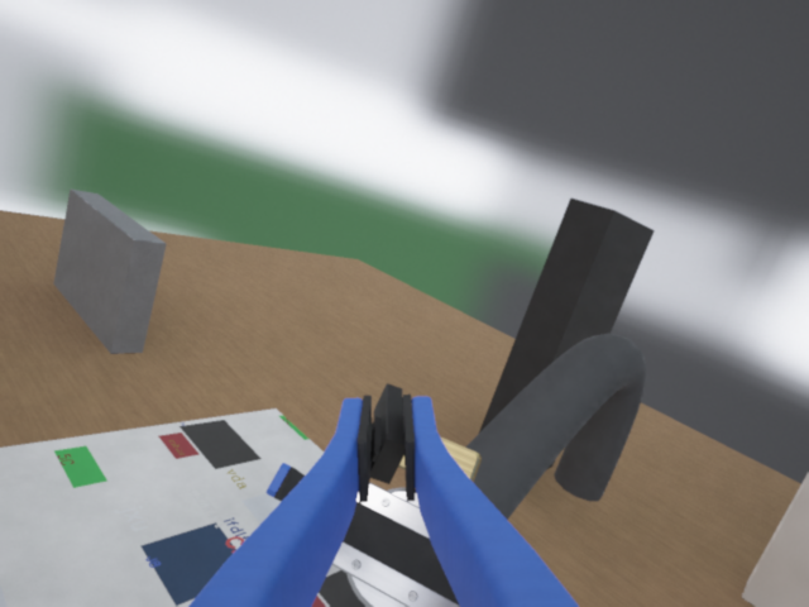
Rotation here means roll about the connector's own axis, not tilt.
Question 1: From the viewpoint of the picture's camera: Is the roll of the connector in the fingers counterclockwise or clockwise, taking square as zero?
Clockwise

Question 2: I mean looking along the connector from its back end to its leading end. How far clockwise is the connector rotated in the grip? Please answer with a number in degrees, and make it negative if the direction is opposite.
23.9

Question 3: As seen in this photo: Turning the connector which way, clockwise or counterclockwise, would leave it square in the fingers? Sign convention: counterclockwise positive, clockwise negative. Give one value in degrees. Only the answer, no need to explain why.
23.9

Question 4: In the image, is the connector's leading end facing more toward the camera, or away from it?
Away
